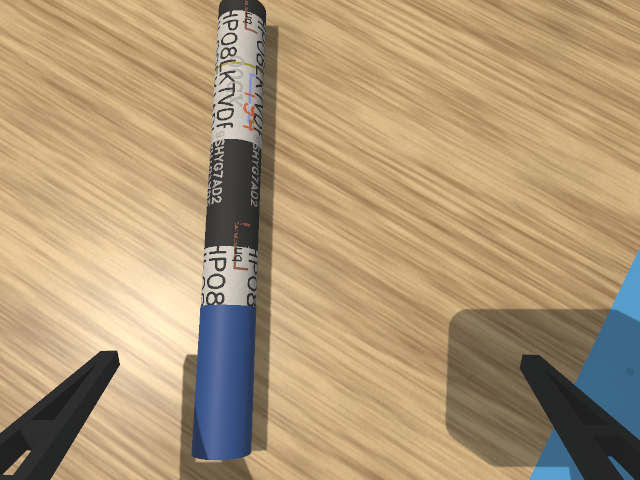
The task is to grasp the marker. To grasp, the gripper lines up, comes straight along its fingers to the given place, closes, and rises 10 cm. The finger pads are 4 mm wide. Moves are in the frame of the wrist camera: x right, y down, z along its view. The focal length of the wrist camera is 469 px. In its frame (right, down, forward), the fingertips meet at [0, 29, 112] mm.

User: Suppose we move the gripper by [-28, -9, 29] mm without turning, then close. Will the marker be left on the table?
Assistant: No

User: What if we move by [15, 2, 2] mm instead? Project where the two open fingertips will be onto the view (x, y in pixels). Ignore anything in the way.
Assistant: [183, 364] and [579, 368]

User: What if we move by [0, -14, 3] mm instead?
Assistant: [124, 298] and [515, 302]
